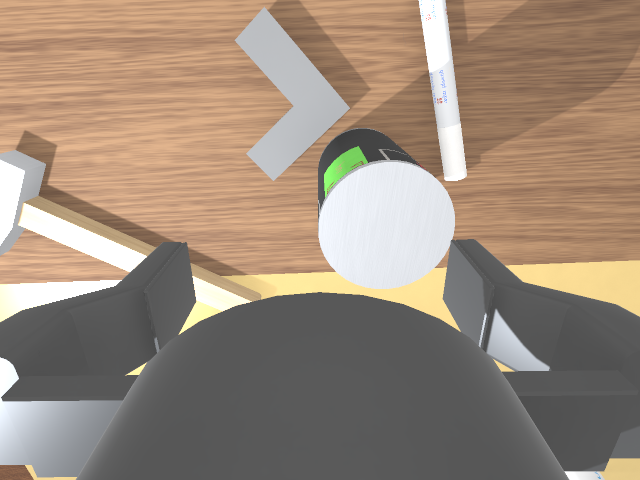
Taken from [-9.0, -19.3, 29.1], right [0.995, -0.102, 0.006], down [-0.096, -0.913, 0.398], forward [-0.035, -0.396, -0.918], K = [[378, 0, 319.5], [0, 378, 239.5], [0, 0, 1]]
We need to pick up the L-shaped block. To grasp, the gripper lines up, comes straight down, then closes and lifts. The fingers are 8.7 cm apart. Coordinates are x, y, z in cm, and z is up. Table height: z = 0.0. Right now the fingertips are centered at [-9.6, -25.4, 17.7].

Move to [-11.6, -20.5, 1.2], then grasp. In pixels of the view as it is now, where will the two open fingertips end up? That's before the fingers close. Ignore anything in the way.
[219, 98] and [345, 97]

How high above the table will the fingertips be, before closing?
1.2 cm

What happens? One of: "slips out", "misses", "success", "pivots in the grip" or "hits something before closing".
hits something before closing

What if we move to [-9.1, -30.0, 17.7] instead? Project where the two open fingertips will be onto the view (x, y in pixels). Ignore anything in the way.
[231, 373] and [455, 371]

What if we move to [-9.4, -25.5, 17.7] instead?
[197, 274] and [451, 271]

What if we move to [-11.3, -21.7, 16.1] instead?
[130, 158] and [384, 155]
